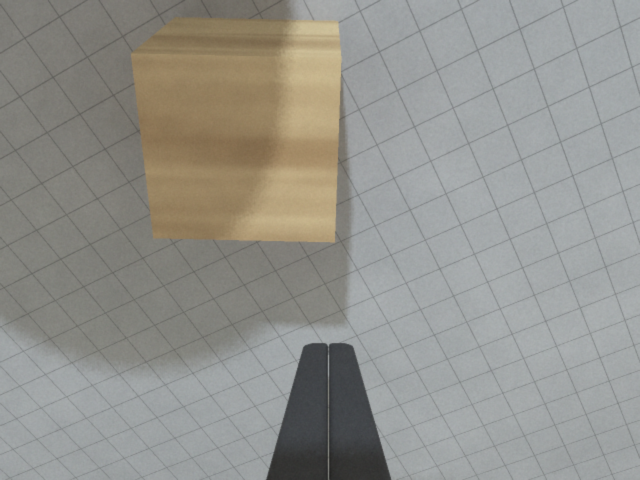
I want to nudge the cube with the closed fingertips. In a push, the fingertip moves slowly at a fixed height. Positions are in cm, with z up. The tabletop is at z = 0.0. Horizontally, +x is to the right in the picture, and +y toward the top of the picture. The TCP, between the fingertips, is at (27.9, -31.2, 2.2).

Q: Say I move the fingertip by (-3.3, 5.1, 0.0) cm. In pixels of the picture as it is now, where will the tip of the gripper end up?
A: (158, 143)

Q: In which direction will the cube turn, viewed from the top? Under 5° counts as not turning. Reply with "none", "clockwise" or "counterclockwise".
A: clockwise
